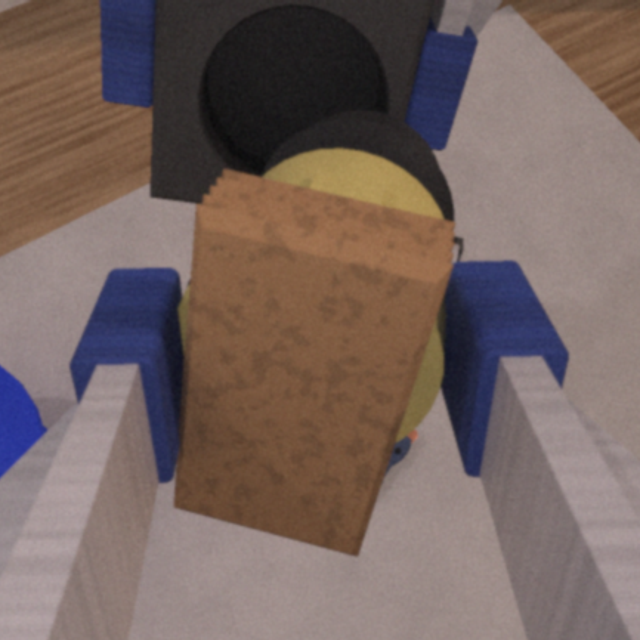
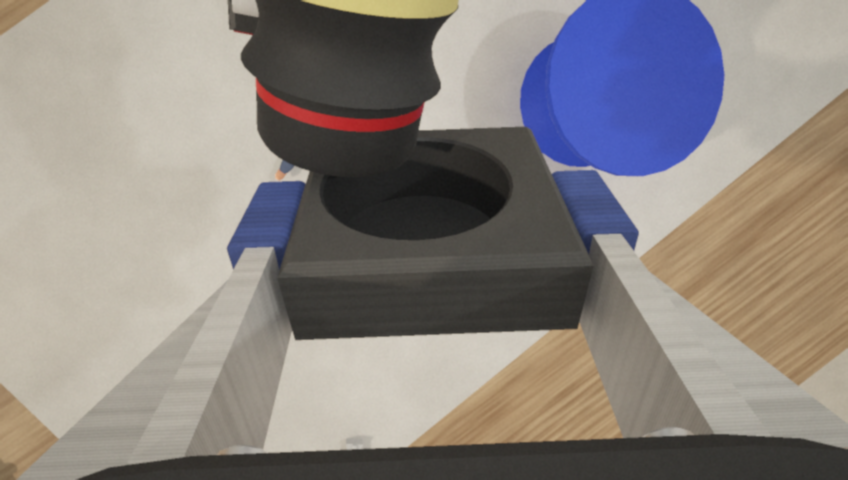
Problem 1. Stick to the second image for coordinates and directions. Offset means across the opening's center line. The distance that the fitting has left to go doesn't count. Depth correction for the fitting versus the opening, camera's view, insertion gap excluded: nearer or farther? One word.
nearer
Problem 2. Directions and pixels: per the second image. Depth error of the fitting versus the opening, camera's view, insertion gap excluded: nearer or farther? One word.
farther
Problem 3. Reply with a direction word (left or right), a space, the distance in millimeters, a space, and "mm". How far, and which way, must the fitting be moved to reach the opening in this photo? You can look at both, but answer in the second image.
right 14 mm
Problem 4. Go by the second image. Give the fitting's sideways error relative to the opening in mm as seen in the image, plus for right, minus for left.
-14 mm
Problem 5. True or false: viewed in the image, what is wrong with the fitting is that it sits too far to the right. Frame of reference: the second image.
False
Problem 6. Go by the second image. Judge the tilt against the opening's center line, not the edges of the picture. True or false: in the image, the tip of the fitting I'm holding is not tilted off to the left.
False
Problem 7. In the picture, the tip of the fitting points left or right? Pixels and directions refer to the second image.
left
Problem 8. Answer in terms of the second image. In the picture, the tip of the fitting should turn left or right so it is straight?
right
